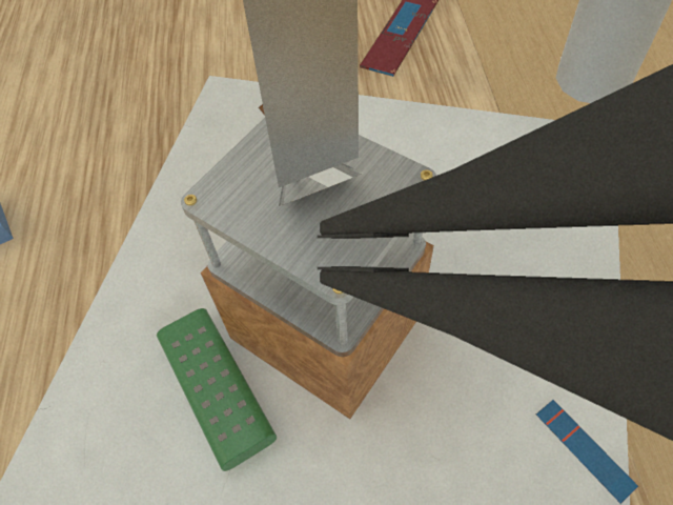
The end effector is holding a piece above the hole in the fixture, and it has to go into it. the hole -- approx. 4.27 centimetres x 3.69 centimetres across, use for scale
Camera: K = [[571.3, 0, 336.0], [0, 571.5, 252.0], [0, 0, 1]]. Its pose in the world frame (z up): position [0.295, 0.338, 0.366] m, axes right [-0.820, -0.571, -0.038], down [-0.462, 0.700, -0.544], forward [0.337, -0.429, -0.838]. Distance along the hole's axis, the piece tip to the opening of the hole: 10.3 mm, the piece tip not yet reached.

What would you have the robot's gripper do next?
It's lined up and straight, so slide it straight in.

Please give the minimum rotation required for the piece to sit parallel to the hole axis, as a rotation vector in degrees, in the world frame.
[0, 0, 0]
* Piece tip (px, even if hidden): x=309, y=157
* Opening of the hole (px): x=310, y=171
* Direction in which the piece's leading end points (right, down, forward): [0.04, 0.54, 0.84]
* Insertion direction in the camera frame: [0.04, 0.54, 0.84]
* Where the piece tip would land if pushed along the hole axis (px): x=310, y=171
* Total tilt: 0°
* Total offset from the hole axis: 0.0 mm
